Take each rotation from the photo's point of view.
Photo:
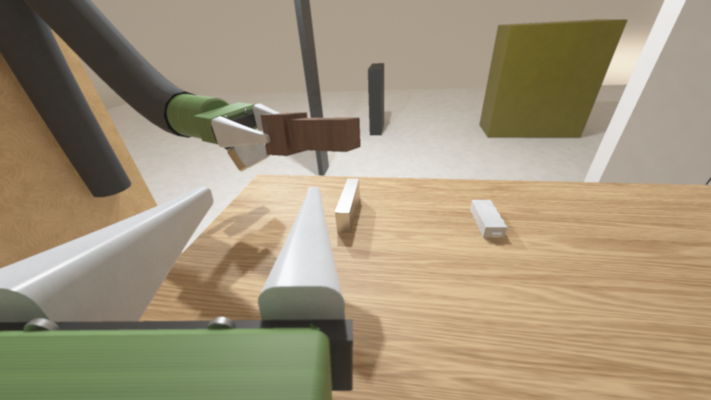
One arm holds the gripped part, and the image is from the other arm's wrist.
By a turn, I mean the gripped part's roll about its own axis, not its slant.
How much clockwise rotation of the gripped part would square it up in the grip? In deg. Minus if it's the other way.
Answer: -12
